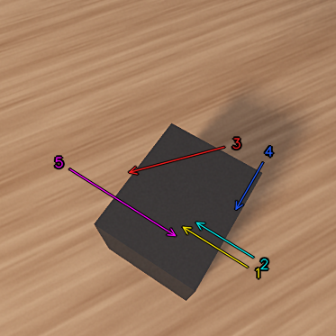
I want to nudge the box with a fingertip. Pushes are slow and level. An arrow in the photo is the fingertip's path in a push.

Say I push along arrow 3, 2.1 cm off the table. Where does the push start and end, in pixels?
From (224, 147) to (129, 172)

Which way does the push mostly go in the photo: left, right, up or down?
left

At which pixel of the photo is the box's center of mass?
(179, 214)

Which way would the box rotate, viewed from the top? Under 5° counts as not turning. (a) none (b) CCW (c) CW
b
